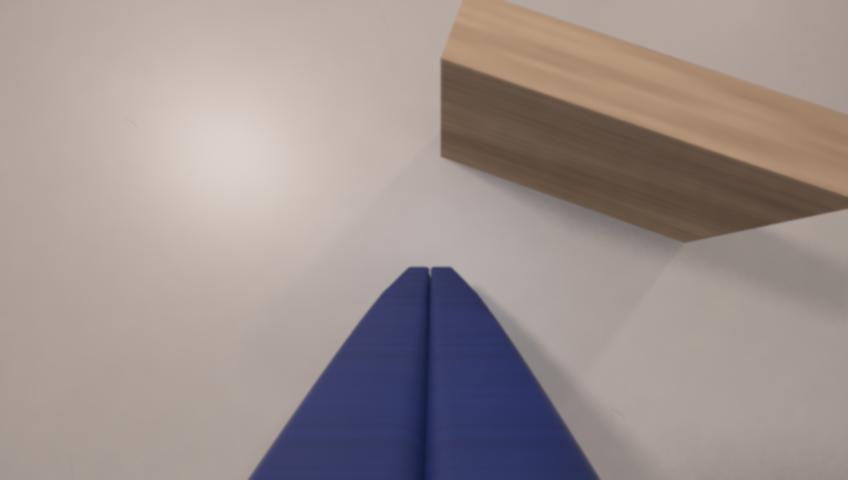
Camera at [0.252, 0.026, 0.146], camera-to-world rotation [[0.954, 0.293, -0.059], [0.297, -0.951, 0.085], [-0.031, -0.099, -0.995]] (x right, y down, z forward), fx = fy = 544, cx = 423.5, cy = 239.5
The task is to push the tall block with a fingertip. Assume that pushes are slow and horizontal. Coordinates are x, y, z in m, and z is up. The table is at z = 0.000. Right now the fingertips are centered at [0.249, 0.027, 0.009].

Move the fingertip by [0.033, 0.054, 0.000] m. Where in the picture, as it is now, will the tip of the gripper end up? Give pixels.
[618, 120]

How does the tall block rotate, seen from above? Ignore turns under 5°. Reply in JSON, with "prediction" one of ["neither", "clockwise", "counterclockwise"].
{"prediction": "clockwise"}
